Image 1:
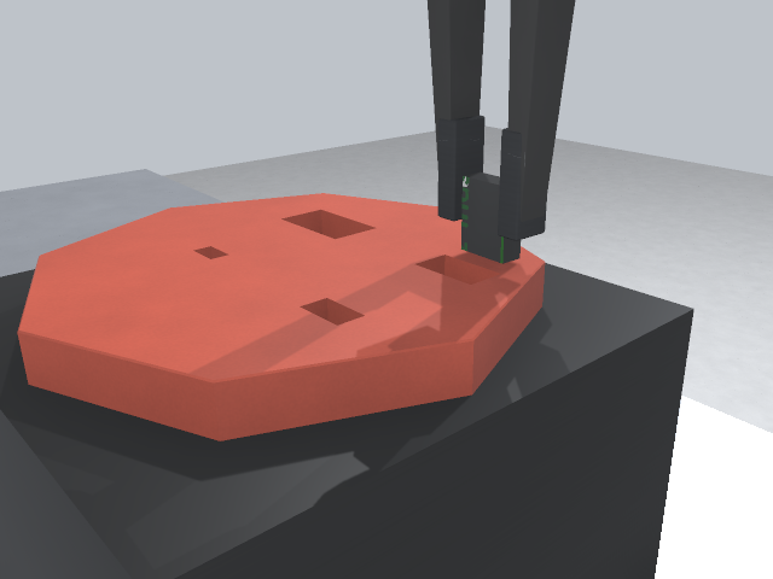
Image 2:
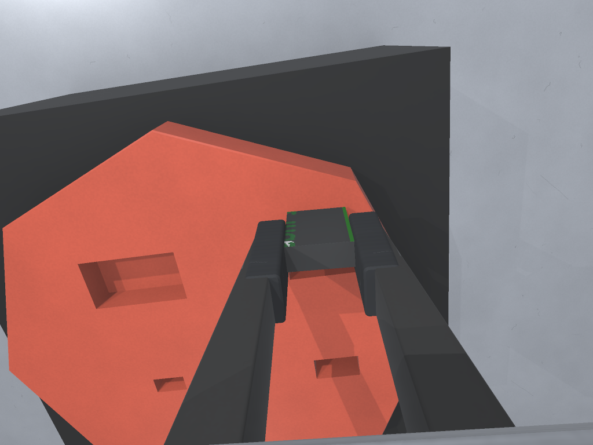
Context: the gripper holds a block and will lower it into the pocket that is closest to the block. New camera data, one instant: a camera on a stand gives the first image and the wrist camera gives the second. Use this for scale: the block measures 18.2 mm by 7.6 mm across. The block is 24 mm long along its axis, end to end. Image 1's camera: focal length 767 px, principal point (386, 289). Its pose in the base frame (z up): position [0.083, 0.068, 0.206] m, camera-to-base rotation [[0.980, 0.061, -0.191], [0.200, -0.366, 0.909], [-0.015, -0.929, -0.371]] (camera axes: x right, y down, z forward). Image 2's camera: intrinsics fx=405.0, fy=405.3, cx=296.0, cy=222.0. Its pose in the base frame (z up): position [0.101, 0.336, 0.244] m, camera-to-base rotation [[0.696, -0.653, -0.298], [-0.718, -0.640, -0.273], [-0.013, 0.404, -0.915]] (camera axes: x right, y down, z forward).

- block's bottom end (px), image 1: (489, 253)
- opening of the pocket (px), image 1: (457, 268)
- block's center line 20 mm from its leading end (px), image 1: (492, 191)
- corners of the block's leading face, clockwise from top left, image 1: (461, 249), (478, 244), (519, 258), (502, 263)
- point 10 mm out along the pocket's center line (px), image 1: (457, 237)
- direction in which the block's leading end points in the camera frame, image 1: [0.01, 0.93, 0.37]
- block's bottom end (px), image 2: (317, 220)
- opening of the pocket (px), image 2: (322, 258)
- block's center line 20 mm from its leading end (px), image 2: (319, 250)
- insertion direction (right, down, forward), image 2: [0.01, -0.40, 0.91]
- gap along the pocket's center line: 1.4 mm
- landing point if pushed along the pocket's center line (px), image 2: (316, 218)
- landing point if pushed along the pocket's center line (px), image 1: (489, 257)
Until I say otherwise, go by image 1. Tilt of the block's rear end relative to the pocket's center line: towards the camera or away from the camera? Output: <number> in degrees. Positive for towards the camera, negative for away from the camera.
0
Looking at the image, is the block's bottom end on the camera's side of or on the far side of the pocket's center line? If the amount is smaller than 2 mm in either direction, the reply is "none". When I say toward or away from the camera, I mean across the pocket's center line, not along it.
far side
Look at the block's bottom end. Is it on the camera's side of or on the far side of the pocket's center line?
far side
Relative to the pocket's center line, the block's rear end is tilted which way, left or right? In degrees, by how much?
0 degrees
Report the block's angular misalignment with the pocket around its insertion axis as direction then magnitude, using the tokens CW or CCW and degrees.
CW 2
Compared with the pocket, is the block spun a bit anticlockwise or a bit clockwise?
clockwise
